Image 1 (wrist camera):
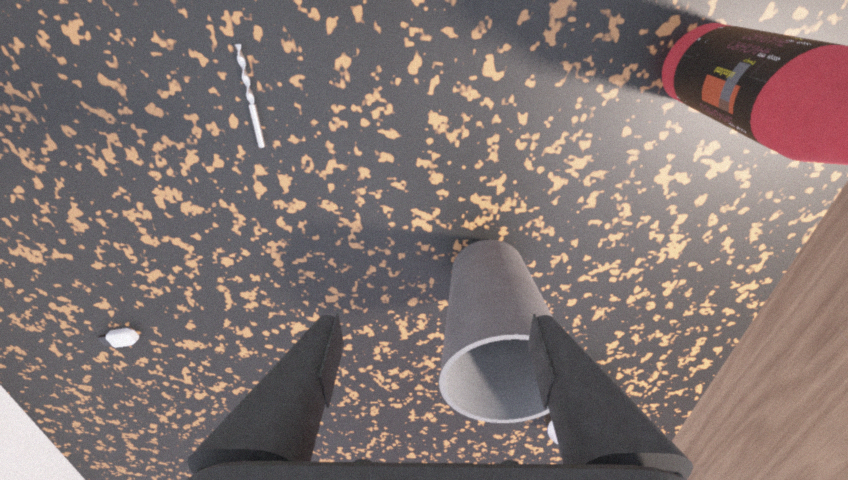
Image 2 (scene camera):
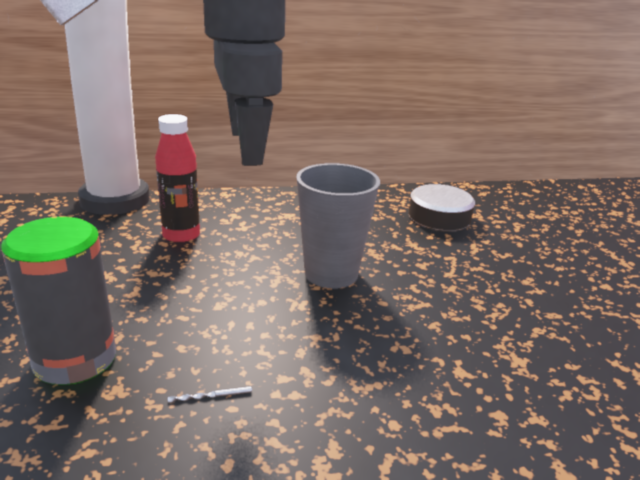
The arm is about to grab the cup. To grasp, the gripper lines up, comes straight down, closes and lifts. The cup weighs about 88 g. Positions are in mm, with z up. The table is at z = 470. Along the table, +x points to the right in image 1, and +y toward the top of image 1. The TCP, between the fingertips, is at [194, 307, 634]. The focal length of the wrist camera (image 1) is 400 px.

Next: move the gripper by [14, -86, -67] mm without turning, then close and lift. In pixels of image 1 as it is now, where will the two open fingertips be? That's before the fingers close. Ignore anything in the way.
[398, 346] and [510, 346]

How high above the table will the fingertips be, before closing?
97 mm

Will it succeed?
Yes.

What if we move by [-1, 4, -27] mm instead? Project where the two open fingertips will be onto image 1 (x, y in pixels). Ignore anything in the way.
[350, 276] and [516, 276]

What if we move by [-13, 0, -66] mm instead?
[340, 234] and [477, 233]

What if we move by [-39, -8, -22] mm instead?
[263, 302] and [425, 302]

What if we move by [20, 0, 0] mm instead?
[394, 330] and [583, 330]

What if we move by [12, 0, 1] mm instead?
[372, 332] and [562, 332]

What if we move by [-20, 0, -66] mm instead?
[327, 233] and [464, 233]

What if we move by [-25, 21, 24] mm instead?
[237, 337] and [473, 338]

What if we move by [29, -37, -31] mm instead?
[420, 336] and [565, 336]
